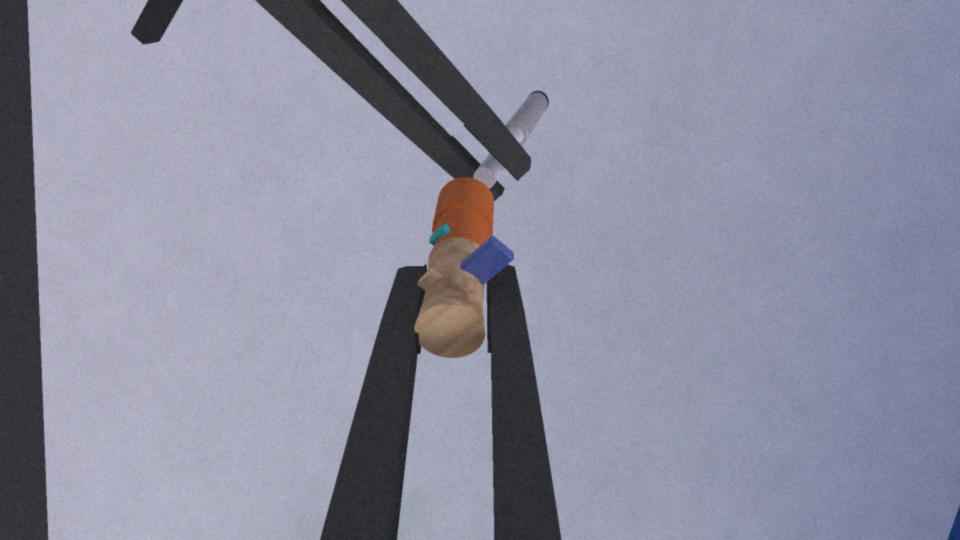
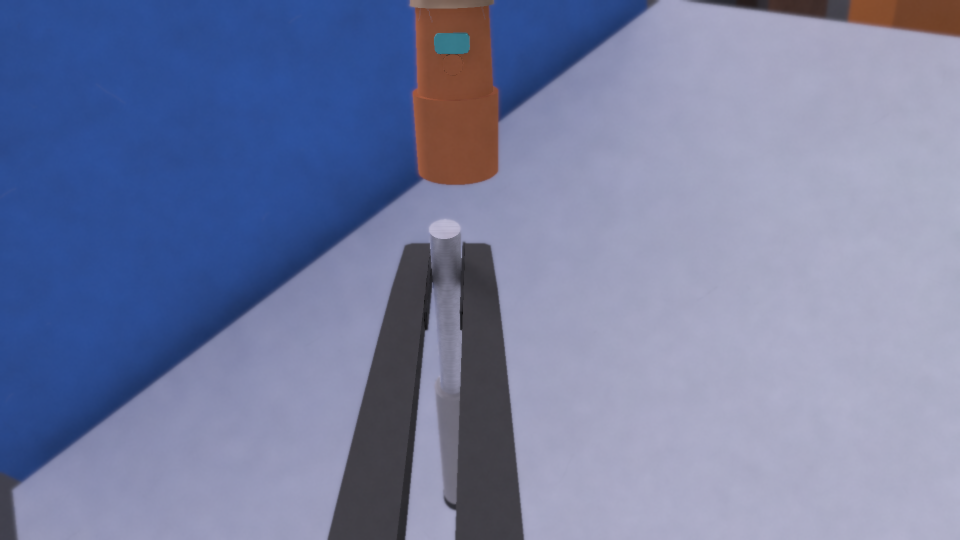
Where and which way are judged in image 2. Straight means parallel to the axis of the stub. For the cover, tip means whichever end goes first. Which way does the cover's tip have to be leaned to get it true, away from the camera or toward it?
Away

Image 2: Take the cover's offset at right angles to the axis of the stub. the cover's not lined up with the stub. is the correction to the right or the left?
to the left

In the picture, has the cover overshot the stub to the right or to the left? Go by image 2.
It has overshot to the right.

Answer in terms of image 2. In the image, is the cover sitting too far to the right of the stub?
Yes
